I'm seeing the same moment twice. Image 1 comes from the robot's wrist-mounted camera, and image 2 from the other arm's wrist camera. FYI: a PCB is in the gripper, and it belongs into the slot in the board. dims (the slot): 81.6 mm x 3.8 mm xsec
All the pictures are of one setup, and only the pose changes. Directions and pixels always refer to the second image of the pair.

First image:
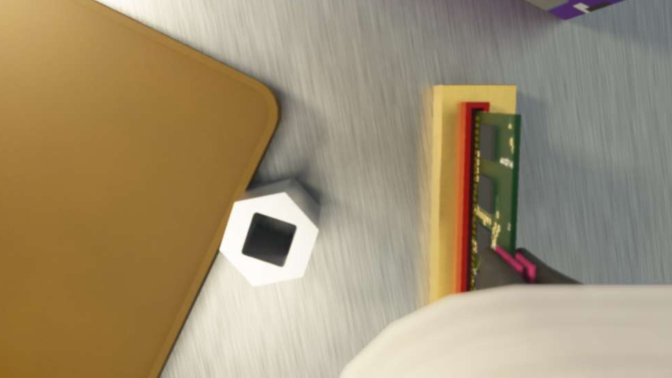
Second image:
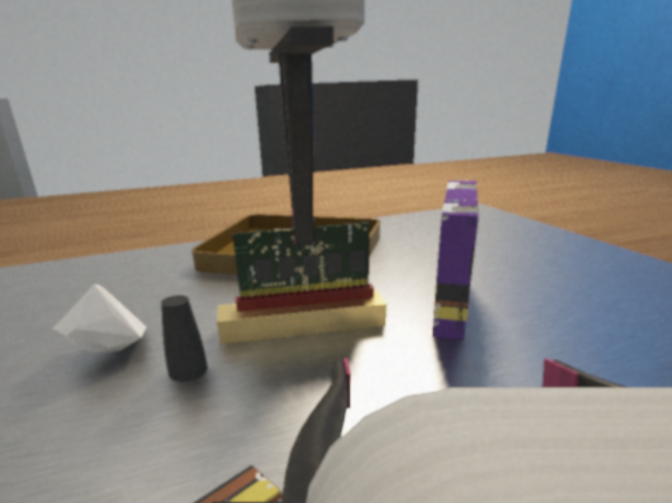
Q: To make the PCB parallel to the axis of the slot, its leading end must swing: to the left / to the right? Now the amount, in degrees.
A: 0 degrees
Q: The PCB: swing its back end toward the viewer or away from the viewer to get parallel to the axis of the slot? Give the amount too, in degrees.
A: 0 degrees
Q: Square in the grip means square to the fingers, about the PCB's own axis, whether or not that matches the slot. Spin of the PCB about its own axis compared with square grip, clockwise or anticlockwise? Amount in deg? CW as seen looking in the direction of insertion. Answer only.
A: 0 degrees
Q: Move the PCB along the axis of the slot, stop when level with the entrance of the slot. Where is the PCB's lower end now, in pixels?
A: (305, 292)

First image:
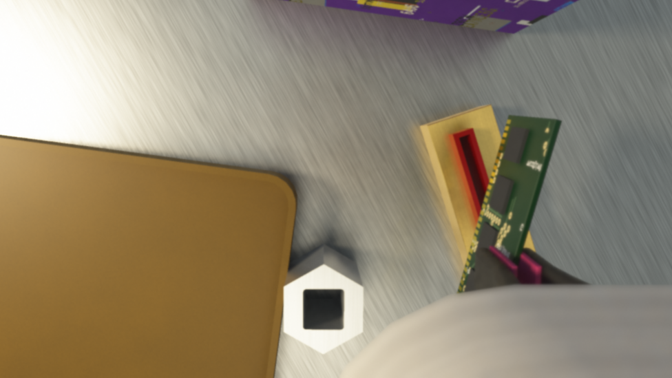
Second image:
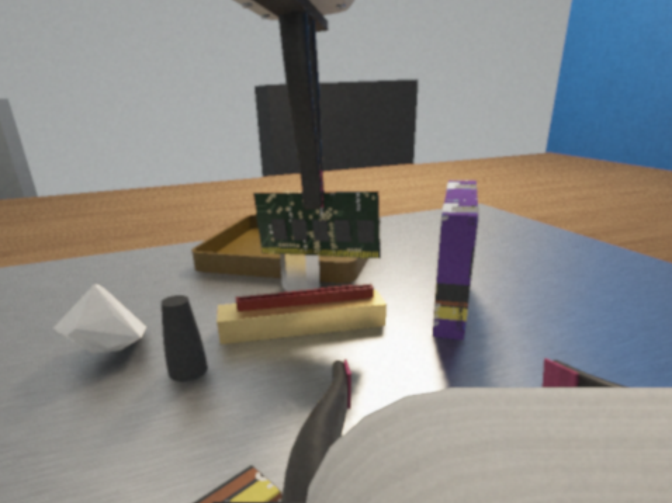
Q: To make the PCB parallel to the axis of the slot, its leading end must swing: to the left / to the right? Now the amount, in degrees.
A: 3 degrees left
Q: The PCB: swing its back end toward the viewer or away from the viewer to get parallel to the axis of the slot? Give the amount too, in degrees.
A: 1 degree toward
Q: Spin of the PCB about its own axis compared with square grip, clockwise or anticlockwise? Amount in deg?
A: 14 degrees clockwise
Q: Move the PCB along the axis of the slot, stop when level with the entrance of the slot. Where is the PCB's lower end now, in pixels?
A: (319, 283)

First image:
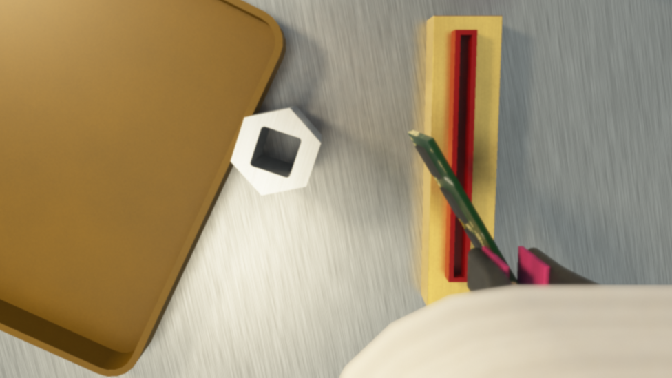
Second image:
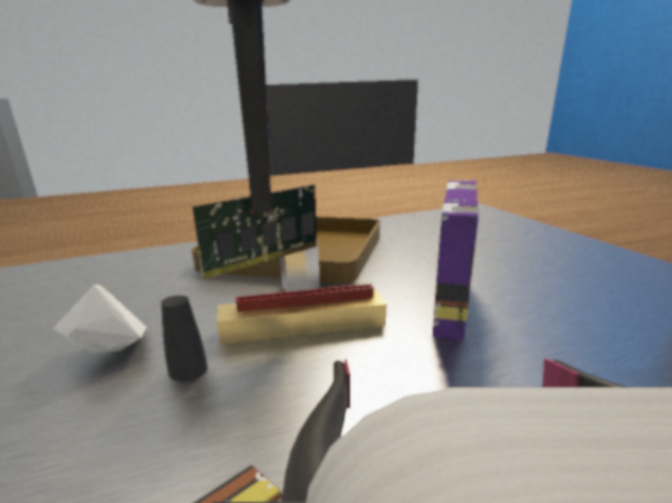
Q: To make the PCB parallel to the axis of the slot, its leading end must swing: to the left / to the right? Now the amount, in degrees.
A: 1 degree right
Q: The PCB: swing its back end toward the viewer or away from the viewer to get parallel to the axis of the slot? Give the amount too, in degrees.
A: 0 degrees
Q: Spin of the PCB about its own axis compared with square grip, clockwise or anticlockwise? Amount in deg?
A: 31 degrees anticlockwise
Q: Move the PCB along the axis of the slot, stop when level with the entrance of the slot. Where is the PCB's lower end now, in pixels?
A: (268, 295)

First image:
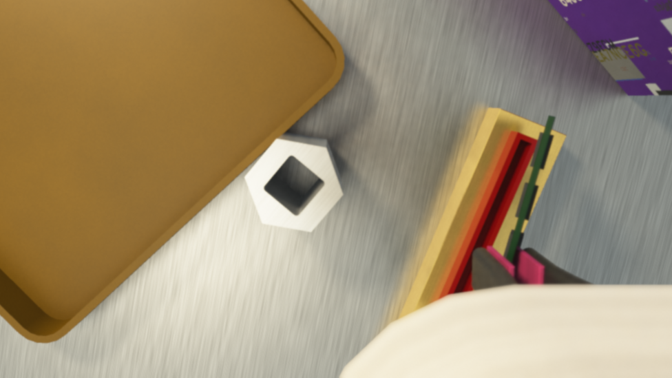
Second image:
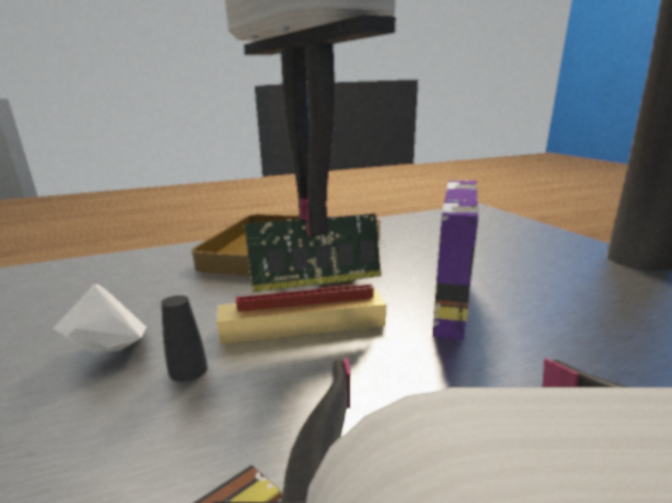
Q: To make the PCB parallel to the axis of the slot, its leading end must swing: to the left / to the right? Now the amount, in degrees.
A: 4 degrees left
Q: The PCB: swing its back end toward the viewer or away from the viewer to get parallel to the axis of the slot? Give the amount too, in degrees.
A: 19 degrees toward
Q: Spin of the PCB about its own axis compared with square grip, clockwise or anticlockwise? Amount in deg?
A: 16 degrees clockwise
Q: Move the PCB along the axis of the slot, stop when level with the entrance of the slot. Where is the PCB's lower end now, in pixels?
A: (319, 295)

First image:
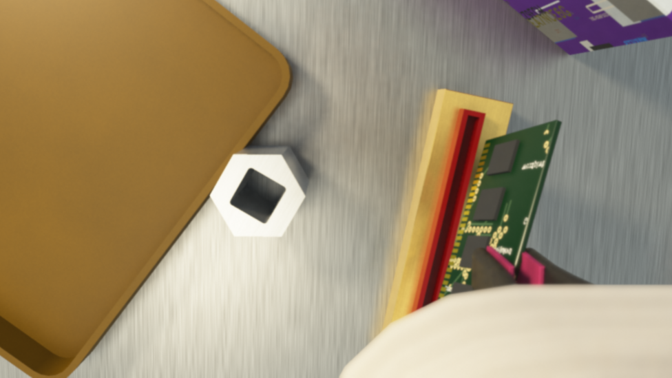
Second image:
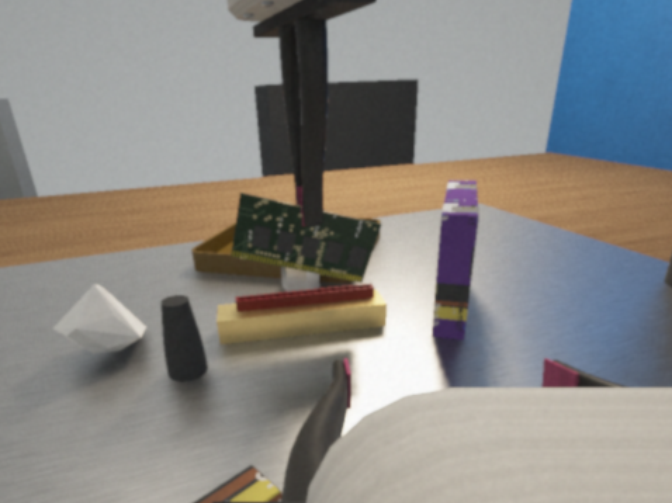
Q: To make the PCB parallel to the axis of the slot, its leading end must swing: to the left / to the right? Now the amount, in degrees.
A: 15 degrees right
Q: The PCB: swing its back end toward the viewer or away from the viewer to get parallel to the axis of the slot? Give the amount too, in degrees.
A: 9 degrees away
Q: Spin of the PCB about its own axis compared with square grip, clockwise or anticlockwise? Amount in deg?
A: 19 degrees clockwise
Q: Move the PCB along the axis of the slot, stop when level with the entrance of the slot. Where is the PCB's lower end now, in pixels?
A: (299, 292)
